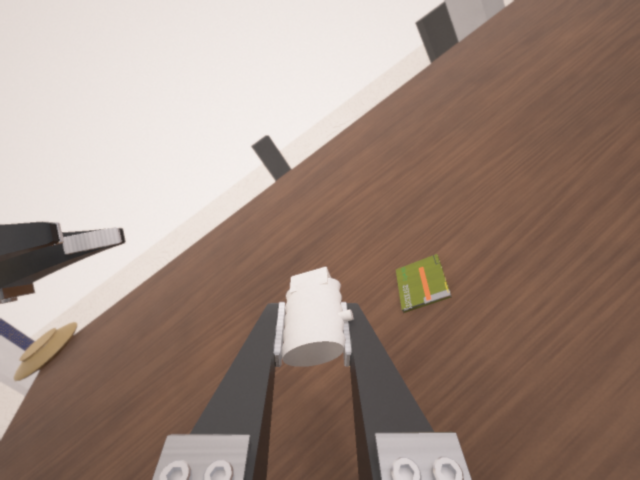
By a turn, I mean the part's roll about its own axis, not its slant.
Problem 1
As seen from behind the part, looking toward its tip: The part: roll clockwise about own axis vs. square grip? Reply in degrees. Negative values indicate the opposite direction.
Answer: -20
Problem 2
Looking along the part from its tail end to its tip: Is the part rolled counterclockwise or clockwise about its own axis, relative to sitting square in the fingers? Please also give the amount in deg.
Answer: Counterclockwise, 20°
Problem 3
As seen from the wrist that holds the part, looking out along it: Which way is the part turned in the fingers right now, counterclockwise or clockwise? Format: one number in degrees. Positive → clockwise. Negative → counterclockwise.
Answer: -20
